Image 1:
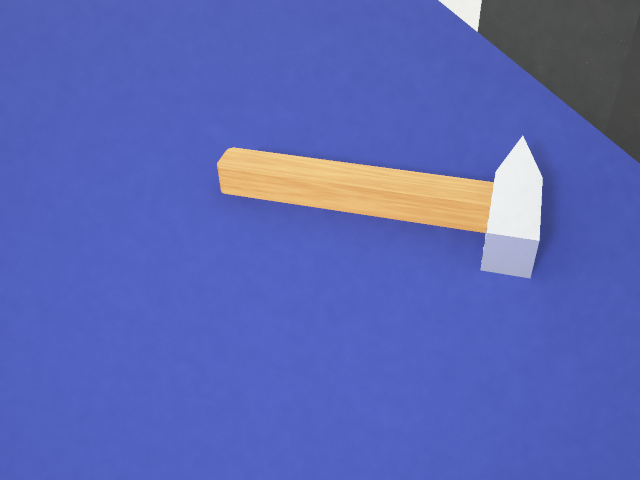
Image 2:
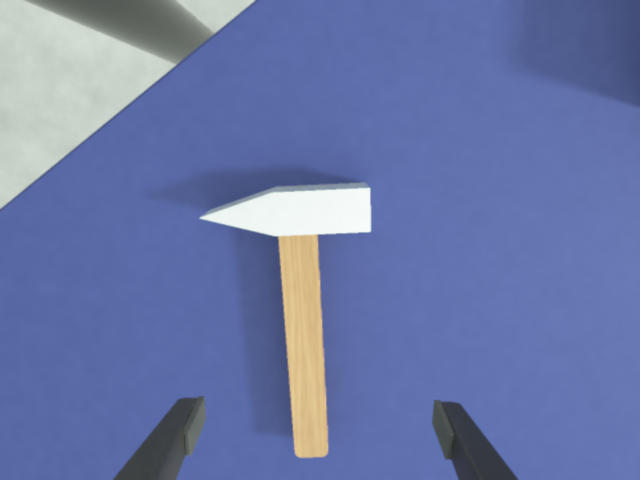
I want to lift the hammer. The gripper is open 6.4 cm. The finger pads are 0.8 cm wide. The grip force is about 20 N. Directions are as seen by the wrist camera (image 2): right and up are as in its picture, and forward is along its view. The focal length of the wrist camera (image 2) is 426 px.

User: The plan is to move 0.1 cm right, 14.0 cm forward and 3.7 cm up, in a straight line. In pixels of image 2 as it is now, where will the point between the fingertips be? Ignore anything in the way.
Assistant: [321, 256]

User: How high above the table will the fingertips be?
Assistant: 3.3 cm

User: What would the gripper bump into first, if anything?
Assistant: Nothing
